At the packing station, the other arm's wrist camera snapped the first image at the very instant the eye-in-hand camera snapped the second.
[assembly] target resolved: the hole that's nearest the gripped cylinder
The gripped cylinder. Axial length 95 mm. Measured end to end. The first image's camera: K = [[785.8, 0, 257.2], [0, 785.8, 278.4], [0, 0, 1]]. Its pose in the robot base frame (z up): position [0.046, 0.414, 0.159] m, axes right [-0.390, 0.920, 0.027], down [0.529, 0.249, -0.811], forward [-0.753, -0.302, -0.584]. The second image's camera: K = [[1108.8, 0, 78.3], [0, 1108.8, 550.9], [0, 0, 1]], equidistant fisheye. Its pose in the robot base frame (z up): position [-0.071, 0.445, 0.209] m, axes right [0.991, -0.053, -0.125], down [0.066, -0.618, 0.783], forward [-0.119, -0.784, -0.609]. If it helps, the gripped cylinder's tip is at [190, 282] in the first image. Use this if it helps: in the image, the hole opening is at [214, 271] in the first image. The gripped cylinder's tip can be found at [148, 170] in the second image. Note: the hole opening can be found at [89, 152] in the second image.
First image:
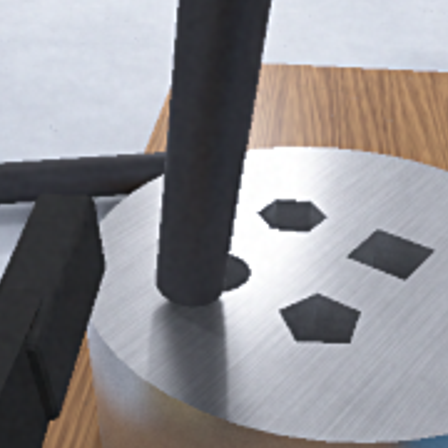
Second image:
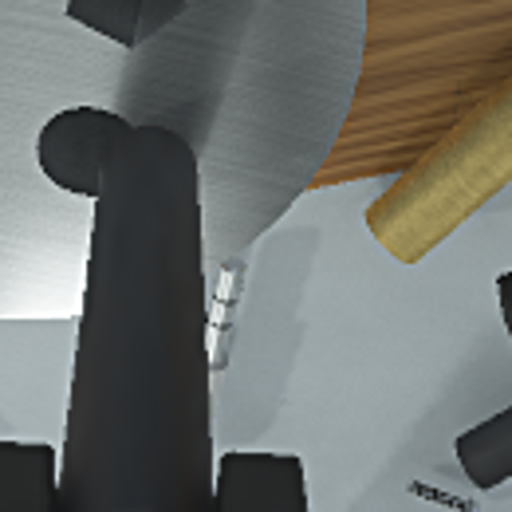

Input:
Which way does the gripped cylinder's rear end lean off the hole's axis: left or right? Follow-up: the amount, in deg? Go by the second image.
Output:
right, 2 degrees
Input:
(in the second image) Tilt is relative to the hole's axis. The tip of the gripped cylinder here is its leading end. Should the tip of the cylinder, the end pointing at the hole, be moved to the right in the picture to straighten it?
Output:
Yes
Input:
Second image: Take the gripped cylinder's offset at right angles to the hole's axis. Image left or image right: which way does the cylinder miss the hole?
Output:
Image right
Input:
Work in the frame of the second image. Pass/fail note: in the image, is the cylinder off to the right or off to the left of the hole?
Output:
Off to the right
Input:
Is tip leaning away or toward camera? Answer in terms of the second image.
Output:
away
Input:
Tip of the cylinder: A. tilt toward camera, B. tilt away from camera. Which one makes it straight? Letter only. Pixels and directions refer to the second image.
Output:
A
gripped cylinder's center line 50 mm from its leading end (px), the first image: [213, 90]
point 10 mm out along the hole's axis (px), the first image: [214, 236]
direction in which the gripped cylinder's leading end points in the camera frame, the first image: [-0.15, 0.73, 0.67]
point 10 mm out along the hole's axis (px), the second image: [81, 184]
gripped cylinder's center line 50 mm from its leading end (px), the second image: [143, 324]
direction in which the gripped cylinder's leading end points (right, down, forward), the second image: [0.07, -0.68, 0.73]
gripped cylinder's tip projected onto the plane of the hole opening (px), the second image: [150, 160]
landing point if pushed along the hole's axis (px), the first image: [190, 293]
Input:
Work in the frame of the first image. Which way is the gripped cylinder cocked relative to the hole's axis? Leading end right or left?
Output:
left
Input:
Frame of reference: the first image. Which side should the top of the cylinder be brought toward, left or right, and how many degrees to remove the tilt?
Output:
Left, 6°
